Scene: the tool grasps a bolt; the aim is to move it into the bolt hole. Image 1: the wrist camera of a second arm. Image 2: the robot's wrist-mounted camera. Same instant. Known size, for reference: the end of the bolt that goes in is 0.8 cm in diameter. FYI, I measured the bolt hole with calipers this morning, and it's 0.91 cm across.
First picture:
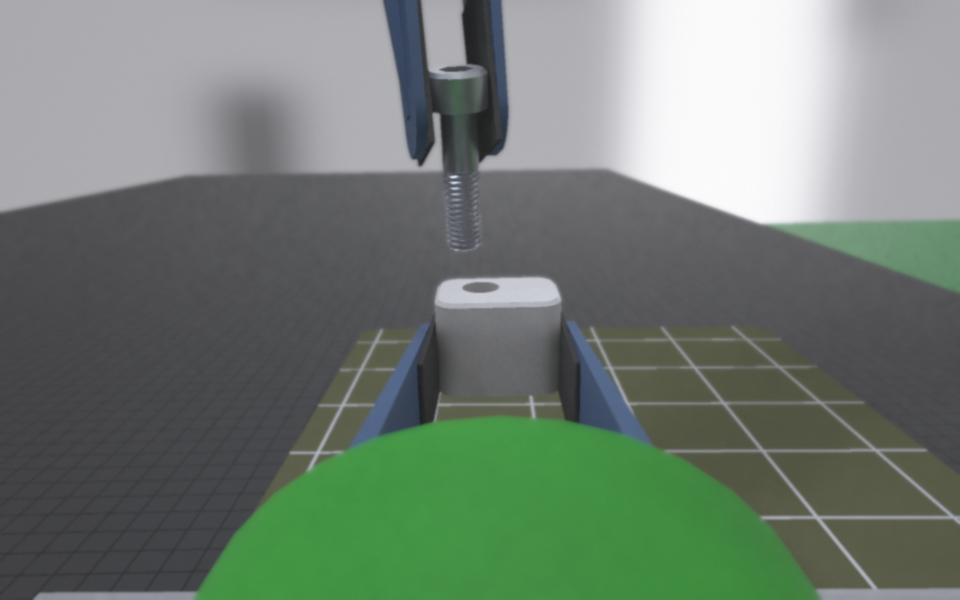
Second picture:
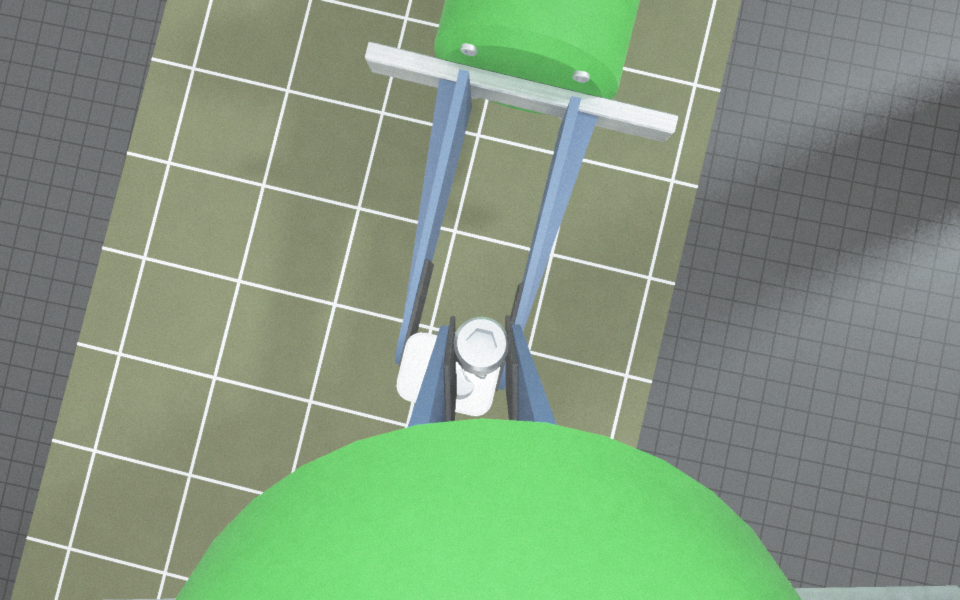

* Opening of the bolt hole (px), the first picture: (480, 287)
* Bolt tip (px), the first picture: (464, 245)
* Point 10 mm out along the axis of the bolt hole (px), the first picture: (479, 246)
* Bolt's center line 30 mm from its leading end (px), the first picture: (458, 111)
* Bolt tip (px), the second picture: (474, 369)
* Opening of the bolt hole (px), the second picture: (459, 384)
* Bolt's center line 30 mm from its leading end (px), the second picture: (479, 349)
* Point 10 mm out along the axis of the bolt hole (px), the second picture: (458, 386)
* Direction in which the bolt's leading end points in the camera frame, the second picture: [-0.05, 0.26, 0.96]
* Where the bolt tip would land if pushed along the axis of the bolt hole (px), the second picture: (474, 368)
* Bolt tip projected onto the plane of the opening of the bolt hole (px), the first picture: (466, 294)
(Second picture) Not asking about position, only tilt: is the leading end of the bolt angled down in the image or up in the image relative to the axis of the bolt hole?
Down
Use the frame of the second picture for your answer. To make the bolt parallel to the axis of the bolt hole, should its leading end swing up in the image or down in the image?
Up
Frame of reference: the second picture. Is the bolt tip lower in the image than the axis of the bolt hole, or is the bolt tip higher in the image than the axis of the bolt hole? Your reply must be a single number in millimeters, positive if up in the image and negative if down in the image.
+4.7
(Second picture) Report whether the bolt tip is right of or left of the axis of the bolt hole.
Right
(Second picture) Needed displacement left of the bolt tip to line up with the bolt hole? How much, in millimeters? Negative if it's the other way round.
+4.6
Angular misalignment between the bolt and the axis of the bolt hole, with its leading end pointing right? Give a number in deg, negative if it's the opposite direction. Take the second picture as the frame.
-3
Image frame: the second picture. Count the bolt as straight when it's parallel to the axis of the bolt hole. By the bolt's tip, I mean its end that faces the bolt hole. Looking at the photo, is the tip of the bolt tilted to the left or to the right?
To the left.
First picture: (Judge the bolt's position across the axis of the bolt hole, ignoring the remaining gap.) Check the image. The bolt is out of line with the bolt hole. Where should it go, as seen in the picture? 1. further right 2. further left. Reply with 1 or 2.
1
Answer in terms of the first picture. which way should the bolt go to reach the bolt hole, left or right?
right
